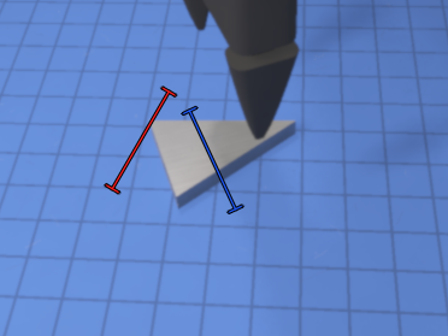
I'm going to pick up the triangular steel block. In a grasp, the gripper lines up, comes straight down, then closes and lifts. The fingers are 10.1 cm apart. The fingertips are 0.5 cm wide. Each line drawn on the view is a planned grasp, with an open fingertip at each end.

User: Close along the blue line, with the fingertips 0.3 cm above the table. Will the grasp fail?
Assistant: No.
